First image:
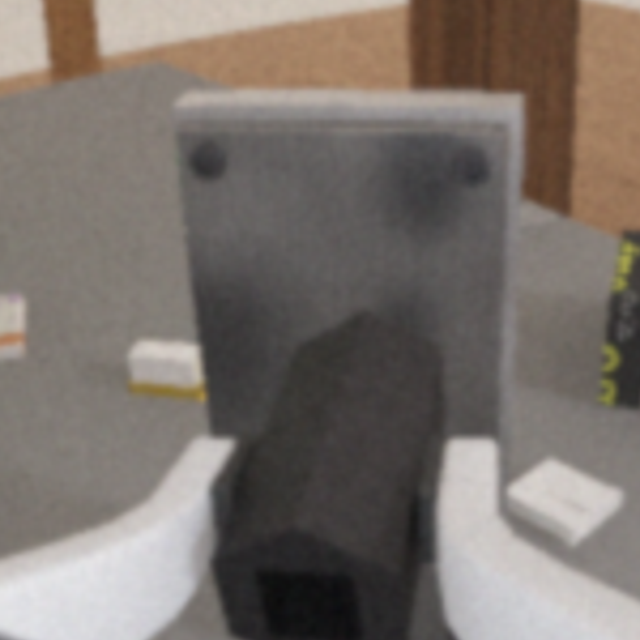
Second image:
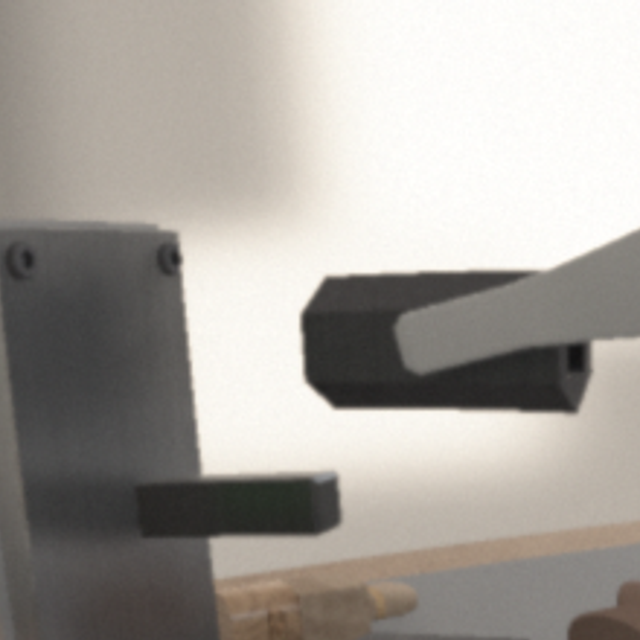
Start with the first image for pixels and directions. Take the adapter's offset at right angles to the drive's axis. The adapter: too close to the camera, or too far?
Too close
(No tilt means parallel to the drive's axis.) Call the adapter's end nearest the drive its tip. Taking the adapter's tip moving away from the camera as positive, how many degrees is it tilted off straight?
-3°
